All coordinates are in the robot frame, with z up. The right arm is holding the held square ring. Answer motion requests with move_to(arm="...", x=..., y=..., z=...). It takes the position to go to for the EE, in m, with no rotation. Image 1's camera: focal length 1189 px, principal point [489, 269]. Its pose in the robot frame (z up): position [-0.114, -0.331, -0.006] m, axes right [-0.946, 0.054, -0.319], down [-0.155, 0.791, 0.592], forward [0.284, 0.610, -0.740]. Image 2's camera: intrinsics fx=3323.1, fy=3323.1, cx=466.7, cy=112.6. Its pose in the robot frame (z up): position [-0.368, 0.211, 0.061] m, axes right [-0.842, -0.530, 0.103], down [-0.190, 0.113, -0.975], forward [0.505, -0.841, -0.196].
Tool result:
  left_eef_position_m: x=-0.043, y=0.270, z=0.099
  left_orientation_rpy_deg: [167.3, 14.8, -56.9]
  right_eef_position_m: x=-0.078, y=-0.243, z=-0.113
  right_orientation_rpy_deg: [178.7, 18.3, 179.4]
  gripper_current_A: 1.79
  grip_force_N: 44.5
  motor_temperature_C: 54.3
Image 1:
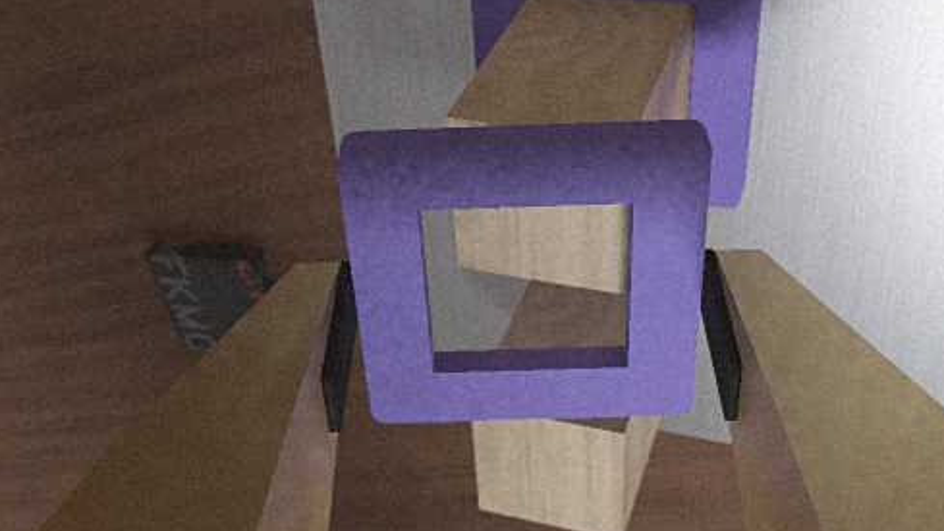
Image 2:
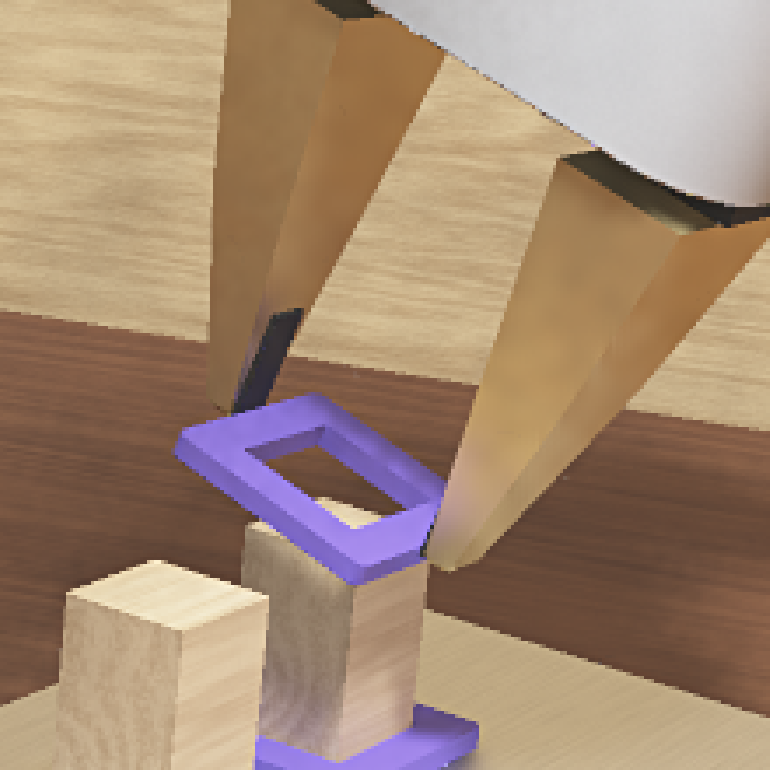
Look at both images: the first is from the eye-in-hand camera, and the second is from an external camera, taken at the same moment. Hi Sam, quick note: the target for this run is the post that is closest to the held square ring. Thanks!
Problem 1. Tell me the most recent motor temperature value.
54.3 C
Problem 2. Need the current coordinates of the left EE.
x=-0.043, y=0.270, z=0.099
